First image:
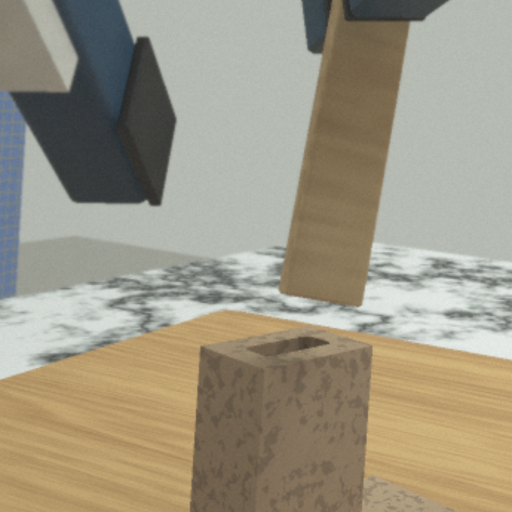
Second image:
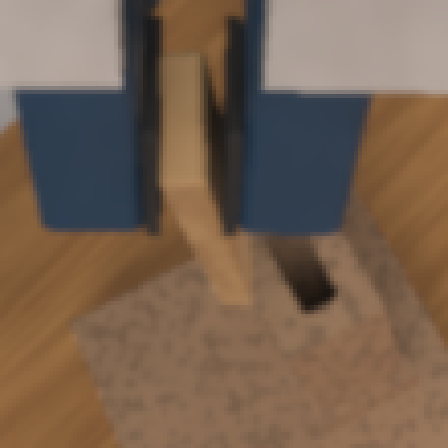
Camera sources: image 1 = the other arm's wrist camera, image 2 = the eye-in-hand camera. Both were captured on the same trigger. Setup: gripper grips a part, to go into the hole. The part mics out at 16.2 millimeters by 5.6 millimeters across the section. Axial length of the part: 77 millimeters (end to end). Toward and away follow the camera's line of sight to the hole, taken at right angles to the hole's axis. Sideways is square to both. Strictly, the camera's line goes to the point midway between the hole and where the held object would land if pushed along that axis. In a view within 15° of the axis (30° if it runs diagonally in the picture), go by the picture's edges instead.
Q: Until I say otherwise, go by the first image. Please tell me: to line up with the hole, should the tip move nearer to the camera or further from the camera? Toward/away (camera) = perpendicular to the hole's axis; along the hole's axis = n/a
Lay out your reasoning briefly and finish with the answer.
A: The first image: tip at (320, 300), hole at (288, 345)
The second image: tip at (236, 260), hole at (301, 266)
Let g be the gap along the axis, d the offset away from the first image's camera, and s the offset to the right in the first image
s ≈ 5.6 mm
In the first image it looks 8.8 mm out along the axis: 0.97 g + 0.26 d = 8.8
In the second image it looks -9.9 mm across the axis (right is positive): 0.74 d - 0.67 s = -9.9
Solving: g = 11.3 mm, d = -8.3 mm
Answer: further
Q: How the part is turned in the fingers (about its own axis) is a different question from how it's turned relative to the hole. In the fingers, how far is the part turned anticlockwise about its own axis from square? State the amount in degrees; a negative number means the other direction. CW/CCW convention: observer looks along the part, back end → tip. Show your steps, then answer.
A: Across its tip, its midline runs from (284, 294) to (354, 306)
Square in the fingers, that would run from (283, 294) to (355, 306)
So it's rolled about 2° anticlockwise
Answer: 2
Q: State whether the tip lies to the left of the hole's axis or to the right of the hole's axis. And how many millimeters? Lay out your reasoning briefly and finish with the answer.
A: Tip at (320, 300), hole at (288, 345)
Gap along the axis ≈ 11.4 mm
Pushed straight in, it lands at (316, 358)
Its miss has a component of 28.2 px to the right
Scale that way ≈ 5.0 px/mm
Offset = 28.2 / 5.0 = 5.6 mm
Answer: 5.6 mm right
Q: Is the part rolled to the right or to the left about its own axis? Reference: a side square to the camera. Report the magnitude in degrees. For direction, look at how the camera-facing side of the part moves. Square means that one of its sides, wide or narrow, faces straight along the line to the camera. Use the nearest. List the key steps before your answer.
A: Across its tip, its midline runs from (284, 294) to (354, 306)
Square to the camera, that would run from (282, 293) to (357, 307)
So it's rolled about 22° to the right
Answer: 22° right
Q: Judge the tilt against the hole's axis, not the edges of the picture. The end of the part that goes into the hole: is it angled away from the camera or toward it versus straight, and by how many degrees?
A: Toward the camera, 11°
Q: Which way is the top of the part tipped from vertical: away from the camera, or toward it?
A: away
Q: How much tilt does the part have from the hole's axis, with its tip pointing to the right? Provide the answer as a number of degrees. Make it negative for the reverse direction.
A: -7
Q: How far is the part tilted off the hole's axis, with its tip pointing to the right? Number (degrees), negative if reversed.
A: -7
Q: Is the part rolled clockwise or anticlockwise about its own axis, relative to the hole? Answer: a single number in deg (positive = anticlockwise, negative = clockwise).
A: -24
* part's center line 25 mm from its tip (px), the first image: (342, 175)
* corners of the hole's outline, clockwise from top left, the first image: (242, 348), (308, 335), (333, 343), (267, 357)
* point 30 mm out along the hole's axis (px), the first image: (298, 199)
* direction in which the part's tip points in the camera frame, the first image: [-0.17, 0.97, -0.18]
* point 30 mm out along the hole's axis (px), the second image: (268, 198)
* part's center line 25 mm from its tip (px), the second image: (223, 226)
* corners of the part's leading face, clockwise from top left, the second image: (222, 220), (247, 219), (249, 302), (224, 303)
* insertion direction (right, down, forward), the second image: [0.28, 0.47, 0.83]
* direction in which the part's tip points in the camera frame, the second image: [0.14, 0.33, 0.94]
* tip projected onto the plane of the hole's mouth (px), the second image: (250, 283)
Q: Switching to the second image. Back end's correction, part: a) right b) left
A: b
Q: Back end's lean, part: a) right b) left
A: a
